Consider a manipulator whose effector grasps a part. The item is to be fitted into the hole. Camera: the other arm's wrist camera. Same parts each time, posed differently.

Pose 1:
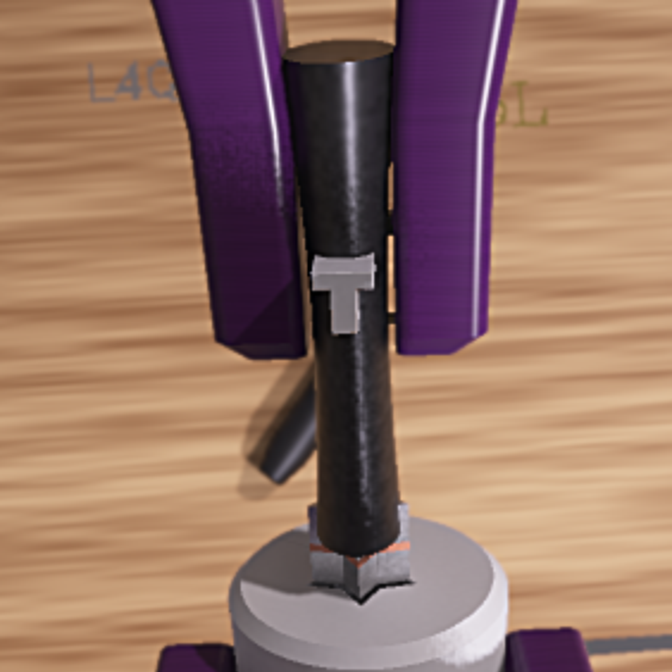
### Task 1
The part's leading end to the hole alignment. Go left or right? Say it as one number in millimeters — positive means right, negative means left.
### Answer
0.1

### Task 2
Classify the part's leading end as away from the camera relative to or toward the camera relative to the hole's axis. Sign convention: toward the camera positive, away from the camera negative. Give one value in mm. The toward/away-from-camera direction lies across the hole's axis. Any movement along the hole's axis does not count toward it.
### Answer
0.0

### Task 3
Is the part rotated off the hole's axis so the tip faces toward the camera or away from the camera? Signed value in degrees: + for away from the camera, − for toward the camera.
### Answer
0
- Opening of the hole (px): (362, 575)

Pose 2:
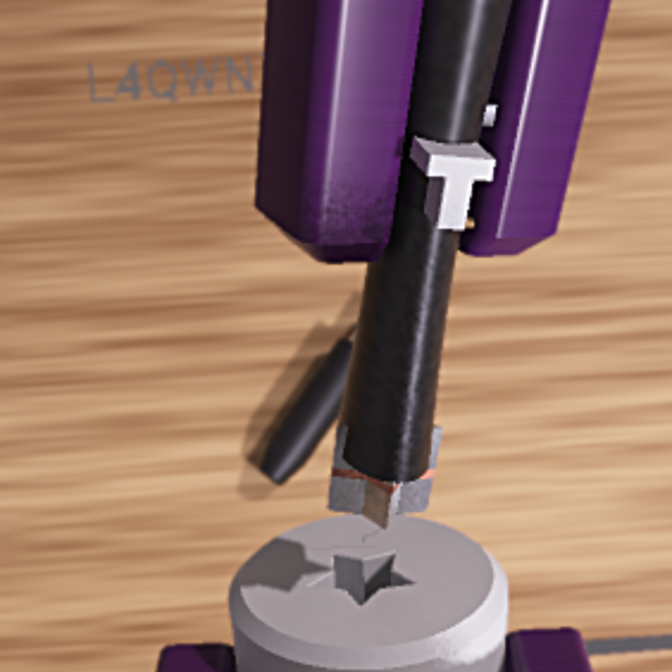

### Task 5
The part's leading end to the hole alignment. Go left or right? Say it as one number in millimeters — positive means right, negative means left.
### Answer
-1.4

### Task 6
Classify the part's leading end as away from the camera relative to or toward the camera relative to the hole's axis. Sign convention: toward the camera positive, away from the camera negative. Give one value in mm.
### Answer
2.6

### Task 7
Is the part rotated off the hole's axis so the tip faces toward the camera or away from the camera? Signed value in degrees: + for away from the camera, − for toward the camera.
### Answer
2
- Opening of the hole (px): (362, 575)

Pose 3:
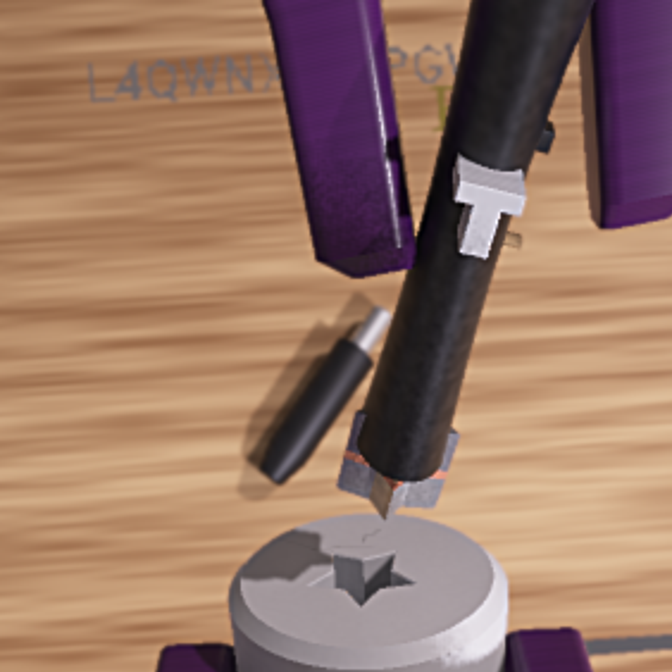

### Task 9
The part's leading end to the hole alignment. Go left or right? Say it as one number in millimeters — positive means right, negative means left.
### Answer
-2.6

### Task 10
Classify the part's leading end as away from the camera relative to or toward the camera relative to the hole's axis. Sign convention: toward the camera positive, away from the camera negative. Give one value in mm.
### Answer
0.2

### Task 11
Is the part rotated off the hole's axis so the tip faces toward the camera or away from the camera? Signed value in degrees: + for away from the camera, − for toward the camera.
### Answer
10
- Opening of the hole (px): (362, 575)

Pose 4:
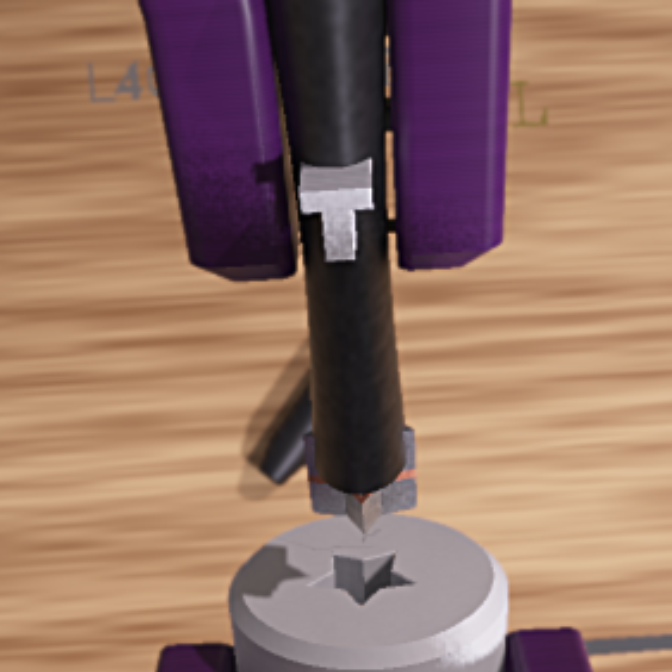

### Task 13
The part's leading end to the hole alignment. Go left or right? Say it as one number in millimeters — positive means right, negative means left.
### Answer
-0.5

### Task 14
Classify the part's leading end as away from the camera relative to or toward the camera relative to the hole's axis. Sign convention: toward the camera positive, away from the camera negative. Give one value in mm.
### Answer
3.4

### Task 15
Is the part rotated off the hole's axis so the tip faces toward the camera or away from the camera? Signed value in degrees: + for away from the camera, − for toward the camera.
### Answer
10
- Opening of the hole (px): (362, 575)

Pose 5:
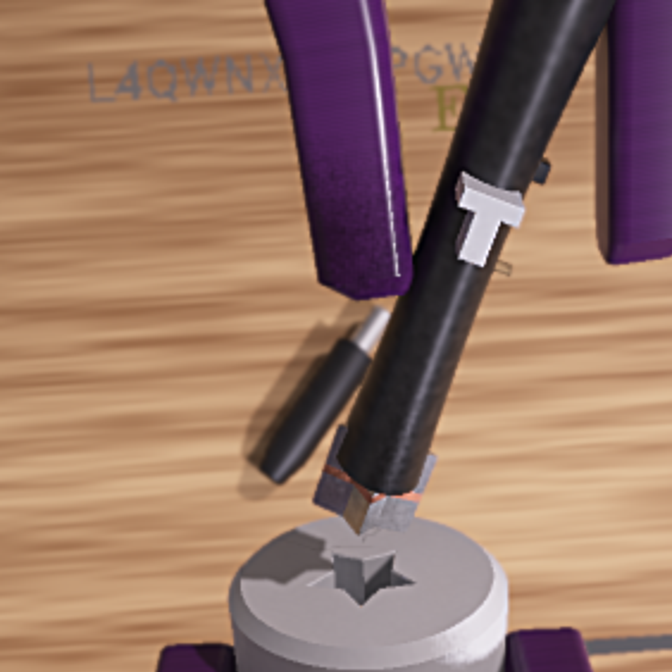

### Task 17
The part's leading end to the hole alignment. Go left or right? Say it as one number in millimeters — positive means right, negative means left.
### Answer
0.0

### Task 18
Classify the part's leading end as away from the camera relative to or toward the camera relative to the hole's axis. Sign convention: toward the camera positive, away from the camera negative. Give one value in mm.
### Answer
0.0

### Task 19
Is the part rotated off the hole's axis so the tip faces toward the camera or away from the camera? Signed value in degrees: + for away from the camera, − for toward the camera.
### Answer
2
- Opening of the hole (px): (362, 575)

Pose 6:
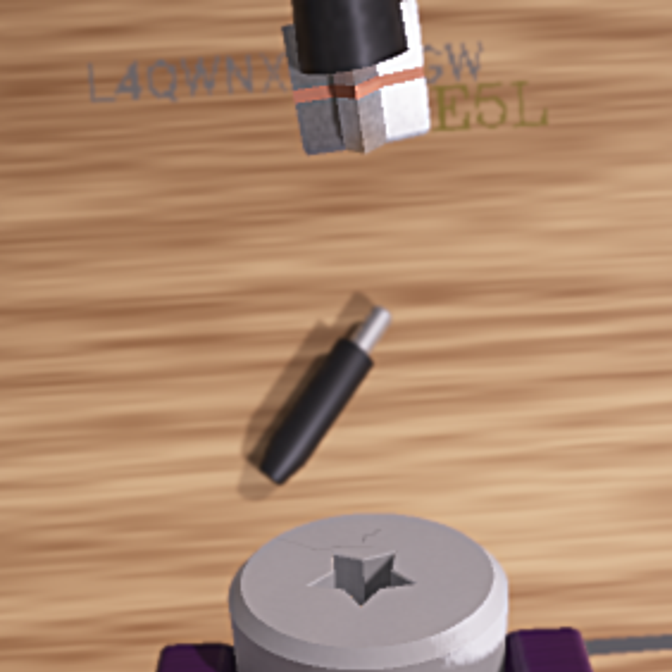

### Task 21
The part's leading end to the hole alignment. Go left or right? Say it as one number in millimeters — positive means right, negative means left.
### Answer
-1.9

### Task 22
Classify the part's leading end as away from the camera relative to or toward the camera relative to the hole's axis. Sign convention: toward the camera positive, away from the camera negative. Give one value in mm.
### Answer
1.1

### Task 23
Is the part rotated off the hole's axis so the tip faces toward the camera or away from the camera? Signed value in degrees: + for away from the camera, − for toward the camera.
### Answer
-1
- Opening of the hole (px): (362, 575)

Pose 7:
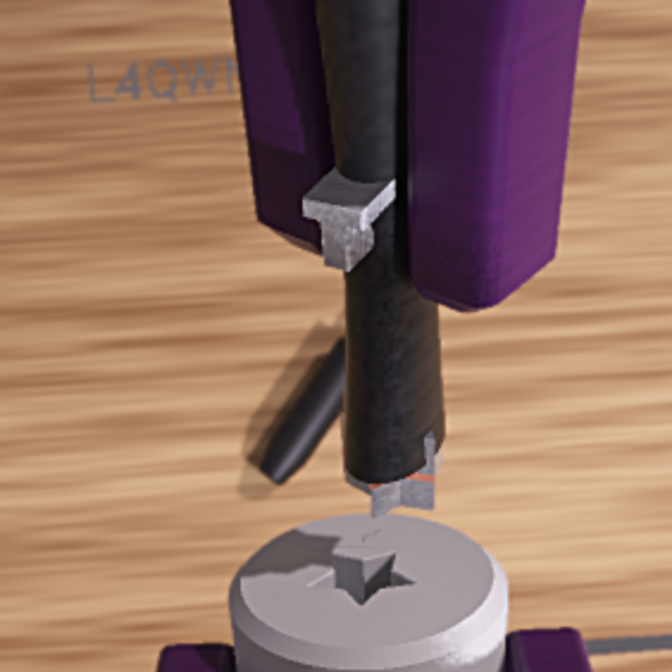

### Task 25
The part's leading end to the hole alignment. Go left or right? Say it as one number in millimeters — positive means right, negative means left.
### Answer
-3.7

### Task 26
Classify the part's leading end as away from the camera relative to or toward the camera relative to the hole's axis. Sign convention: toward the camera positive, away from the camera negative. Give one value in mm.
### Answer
-0.8

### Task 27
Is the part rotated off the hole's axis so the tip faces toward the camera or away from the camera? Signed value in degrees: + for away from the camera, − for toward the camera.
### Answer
14
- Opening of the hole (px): (362, 575)

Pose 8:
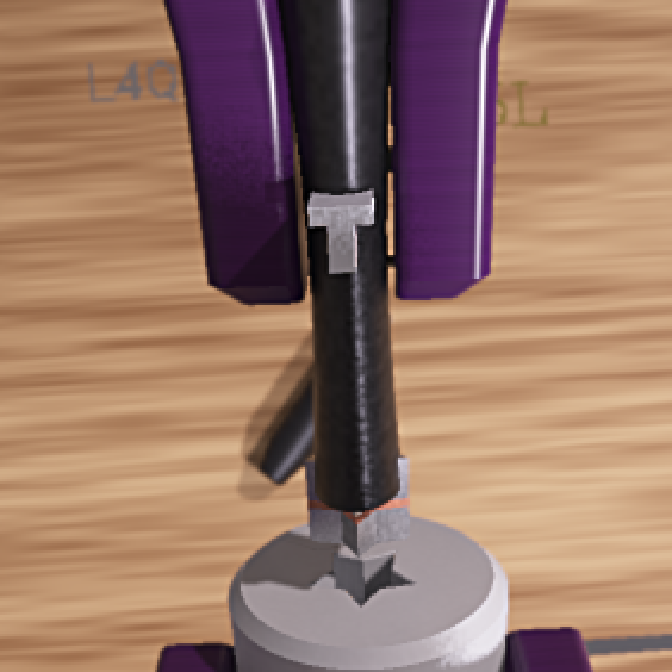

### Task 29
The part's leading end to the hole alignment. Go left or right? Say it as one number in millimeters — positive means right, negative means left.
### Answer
0.0

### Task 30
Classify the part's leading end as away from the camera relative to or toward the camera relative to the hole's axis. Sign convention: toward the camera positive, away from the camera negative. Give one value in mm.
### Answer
0.0

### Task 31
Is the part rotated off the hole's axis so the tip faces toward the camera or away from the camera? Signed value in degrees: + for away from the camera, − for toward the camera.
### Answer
0
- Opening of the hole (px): (362, 575)
